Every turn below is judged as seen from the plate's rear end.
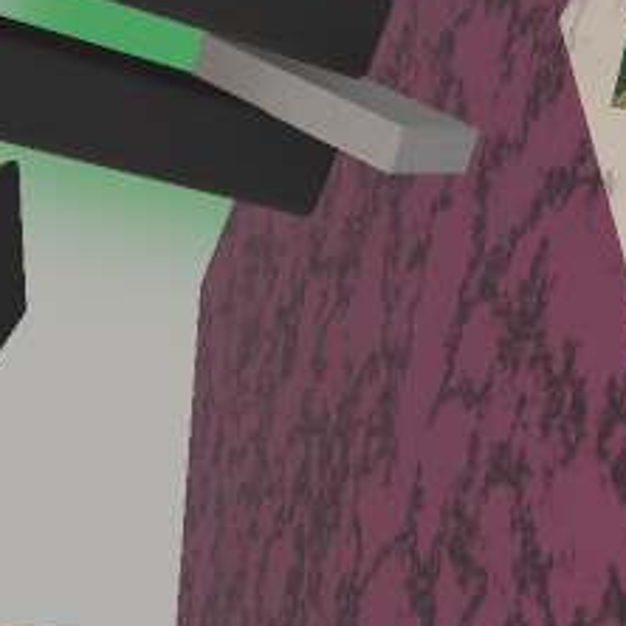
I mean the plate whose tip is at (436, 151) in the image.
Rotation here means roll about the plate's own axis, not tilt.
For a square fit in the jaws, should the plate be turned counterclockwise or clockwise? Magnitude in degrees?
counterclockwise, 7°
